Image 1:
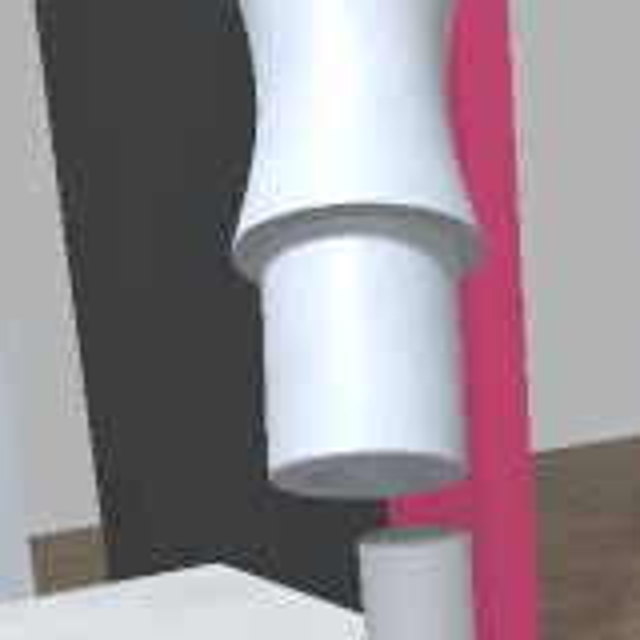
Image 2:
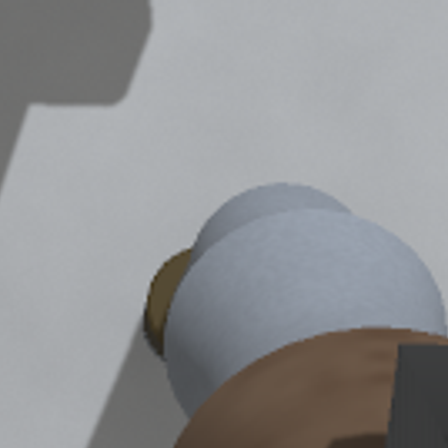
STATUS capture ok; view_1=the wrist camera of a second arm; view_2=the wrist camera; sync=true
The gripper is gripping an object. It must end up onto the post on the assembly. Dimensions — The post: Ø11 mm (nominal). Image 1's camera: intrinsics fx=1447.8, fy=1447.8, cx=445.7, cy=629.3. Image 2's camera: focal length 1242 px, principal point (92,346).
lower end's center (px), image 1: (368,477)
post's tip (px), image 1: (413,536)
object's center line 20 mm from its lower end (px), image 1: (360,281)
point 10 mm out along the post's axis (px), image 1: (406,435)
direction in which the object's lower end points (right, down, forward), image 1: [0.05, 0.99, -0.12]
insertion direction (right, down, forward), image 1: [0.07, 0.96, 0.26]
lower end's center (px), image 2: (279,270)
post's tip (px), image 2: (237,274)
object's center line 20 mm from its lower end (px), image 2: (301,335)
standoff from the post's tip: 0.0061 m
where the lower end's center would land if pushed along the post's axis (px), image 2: (273,275)
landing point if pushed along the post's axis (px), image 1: (373,538)
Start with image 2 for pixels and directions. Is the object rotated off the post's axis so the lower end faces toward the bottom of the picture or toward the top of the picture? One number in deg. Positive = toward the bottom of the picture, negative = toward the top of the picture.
-22.3
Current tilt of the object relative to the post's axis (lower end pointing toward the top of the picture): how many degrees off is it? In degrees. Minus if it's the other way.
22.3
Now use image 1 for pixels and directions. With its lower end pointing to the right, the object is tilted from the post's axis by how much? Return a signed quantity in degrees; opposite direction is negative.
-1.8
